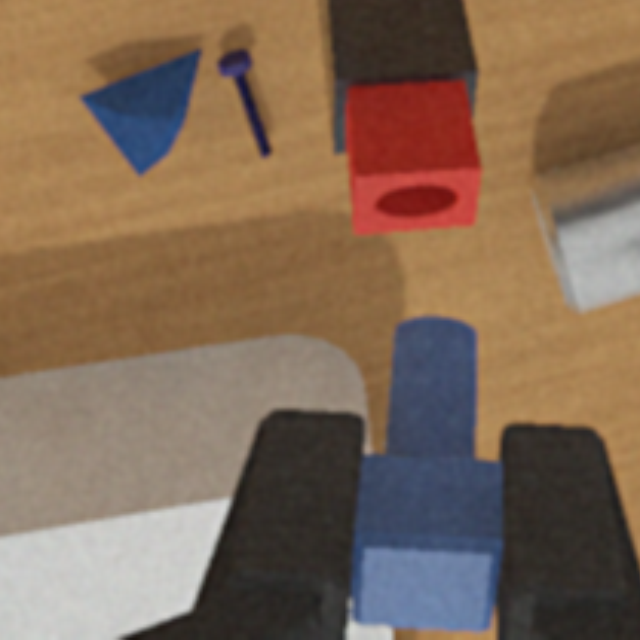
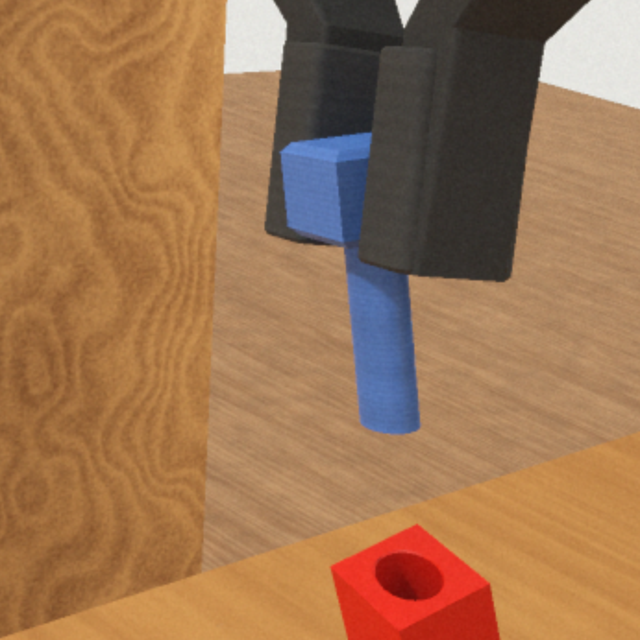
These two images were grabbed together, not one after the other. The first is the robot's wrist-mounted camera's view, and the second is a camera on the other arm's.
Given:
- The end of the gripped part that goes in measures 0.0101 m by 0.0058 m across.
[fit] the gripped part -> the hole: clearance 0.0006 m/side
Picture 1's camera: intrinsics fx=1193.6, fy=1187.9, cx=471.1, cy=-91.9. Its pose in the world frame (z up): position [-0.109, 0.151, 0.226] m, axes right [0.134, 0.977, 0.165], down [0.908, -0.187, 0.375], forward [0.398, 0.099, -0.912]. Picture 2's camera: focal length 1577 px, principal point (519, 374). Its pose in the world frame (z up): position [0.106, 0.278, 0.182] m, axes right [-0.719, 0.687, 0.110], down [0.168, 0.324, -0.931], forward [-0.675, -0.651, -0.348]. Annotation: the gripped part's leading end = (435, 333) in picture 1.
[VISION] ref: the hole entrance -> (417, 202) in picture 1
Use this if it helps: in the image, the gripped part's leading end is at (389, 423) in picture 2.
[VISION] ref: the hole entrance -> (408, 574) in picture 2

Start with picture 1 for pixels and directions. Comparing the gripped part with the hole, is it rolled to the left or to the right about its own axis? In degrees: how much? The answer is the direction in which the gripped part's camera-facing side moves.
right, 1 degree
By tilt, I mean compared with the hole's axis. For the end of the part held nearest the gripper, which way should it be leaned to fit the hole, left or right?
right
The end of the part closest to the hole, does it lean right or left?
It leans right.
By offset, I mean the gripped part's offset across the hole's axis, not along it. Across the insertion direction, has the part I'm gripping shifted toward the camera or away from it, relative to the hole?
It has shifted toward the camera.
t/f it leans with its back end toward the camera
true
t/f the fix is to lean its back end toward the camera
false
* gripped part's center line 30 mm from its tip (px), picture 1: (425, 566)
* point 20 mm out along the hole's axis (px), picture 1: (435, 334)
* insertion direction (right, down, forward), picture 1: [-0.15, -0.63, 0.76]
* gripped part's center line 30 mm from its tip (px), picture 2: (367, 163)
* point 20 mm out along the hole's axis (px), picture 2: (379, 436)
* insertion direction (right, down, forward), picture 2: [0.13, 0.86, 0.49]
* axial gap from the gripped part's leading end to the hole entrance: 21 mm
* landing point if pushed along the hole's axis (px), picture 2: (419, 567)
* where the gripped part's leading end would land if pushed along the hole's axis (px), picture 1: (416, 194)
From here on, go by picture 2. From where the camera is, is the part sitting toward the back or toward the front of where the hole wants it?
back
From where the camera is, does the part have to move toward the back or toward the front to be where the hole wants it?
front
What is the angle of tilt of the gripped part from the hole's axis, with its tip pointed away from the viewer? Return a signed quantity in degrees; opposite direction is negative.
-14
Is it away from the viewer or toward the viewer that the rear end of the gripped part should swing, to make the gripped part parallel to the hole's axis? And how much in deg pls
toward, 14 degrees
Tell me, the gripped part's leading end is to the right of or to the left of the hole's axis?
right
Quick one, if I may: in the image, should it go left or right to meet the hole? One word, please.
left
